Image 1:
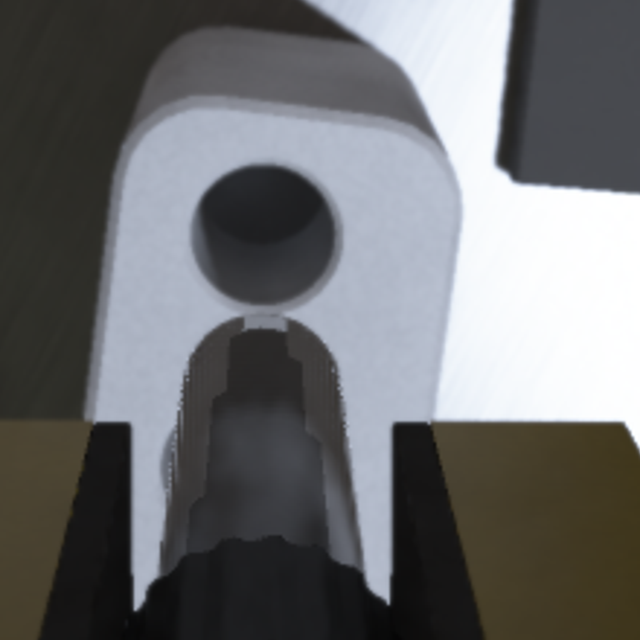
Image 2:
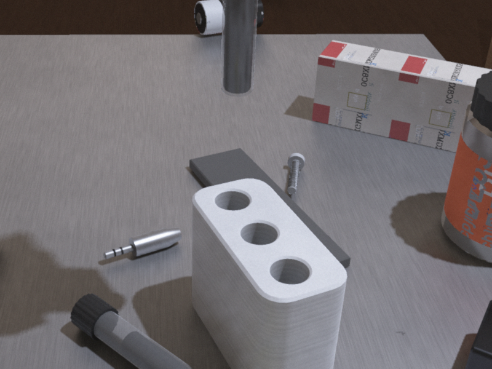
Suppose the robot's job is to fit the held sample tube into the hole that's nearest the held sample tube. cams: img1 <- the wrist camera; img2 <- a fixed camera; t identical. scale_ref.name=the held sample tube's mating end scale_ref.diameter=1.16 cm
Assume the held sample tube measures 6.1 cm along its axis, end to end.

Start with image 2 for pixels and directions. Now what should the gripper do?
It's lined up and straight, so slide it straight in.
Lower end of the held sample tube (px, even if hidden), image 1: (261, 387)
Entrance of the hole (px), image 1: (262, 236)
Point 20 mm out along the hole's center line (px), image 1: (262, 288)
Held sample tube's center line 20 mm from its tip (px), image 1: (261, 480)
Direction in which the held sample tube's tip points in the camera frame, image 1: [0.00, -0.14, 0.99]
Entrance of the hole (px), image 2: (232, 199)
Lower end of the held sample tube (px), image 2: (236, 90)
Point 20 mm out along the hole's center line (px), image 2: (233, 155)
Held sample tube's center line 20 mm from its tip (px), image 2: (238, 36)
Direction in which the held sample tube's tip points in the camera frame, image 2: [-0.04, 0.84, 0.54]
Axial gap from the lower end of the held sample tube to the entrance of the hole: 47.2 mm
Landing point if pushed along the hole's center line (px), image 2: (232, 199)
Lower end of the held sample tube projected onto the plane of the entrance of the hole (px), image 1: (261, 241)
